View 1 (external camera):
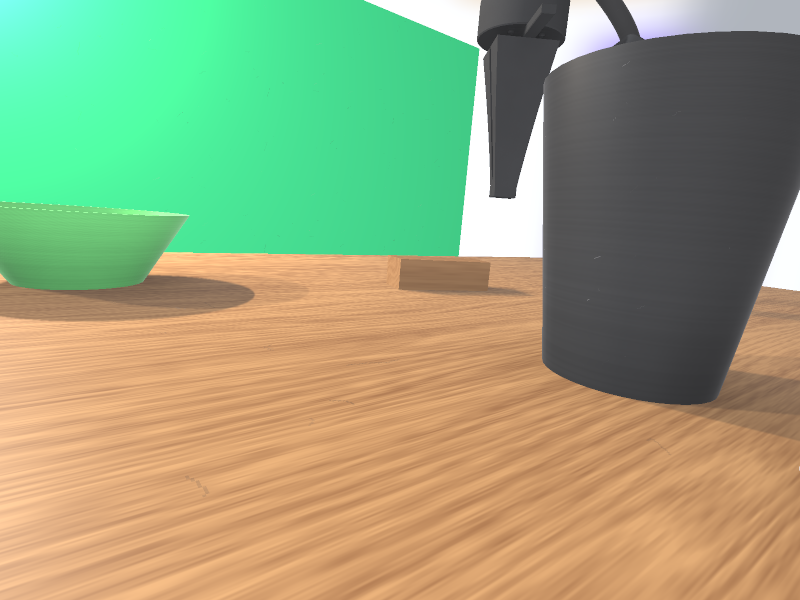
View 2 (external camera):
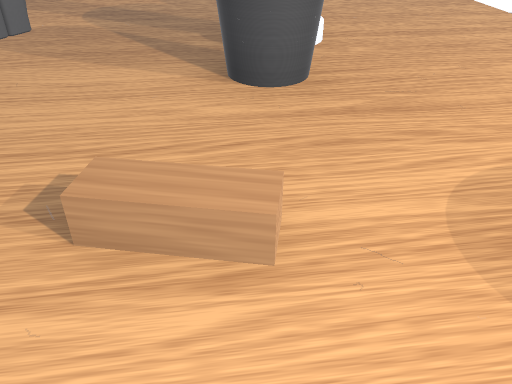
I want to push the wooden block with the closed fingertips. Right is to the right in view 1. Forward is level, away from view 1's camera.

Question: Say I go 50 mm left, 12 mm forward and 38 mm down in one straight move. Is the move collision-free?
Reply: Yes.
